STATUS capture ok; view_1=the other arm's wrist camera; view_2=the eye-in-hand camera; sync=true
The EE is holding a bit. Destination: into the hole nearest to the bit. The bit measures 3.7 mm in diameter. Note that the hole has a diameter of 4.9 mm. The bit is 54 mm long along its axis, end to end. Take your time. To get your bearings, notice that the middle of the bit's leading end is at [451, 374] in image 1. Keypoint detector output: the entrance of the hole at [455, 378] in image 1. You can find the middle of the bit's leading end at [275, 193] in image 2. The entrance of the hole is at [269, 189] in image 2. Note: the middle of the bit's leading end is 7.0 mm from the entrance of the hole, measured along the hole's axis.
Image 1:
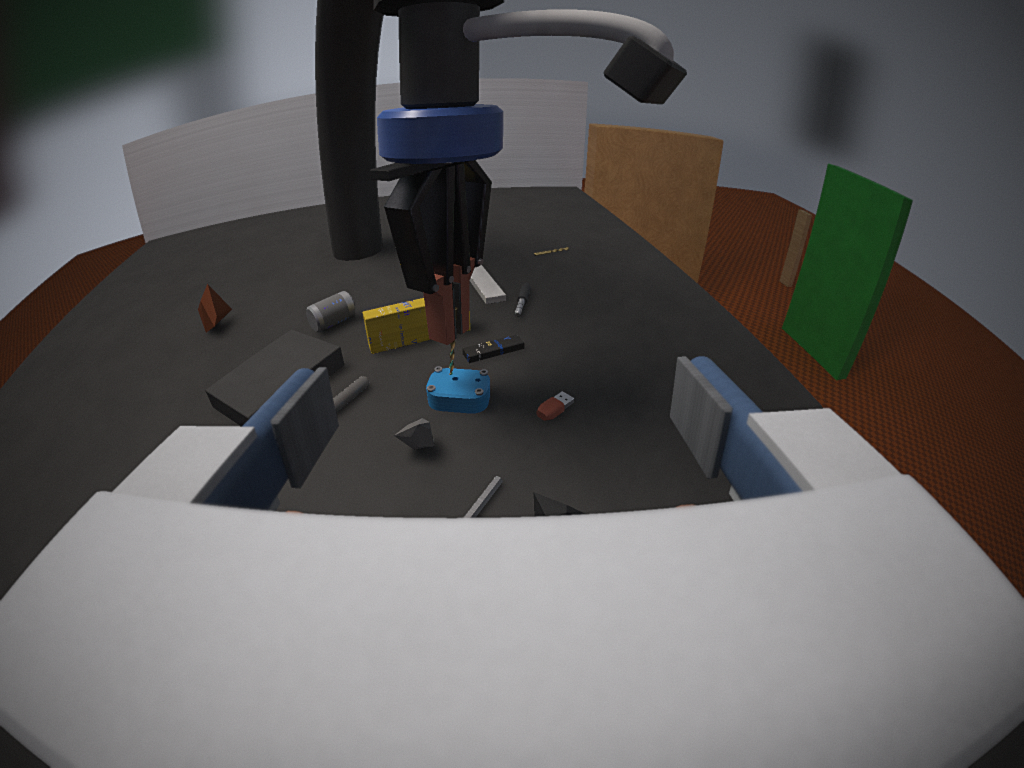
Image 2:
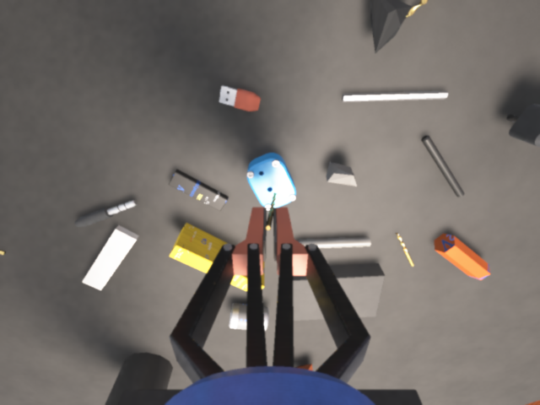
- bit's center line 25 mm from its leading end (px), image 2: [272, 207]
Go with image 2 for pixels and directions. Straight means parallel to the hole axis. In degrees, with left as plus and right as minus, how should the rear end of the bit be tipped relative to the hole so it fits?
-7°
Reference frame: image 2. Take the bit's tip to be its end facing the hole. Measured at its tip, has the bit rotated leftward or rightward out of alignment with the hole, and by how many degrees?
Rightward, 7°
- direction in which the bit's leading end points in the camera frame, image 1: [-0.11, 0.83, 0.54]
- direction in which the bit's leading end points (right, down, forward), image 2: [0.11, -0.47, 0.88]
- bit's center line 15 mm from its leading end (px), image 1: [451, 356]
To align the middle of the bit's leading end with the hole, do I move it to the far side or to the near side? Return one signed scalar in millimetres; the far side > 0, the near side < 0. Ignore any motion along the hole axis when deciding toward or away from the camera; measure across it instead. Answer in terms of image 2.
0
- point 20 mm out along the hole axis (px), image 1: [453, 356]
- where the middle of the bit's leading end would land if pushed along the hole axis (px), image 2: [275, 189]
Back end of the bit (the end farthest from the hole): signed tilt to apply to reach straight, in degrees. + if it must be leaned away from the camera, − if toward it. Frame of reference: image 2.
3°
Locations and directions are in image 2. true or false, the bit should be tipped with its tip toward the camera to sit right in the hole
true
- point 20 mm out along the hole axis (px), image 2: [270, 201]
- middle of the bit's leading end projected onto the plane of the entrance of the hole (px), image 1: [451, 381]
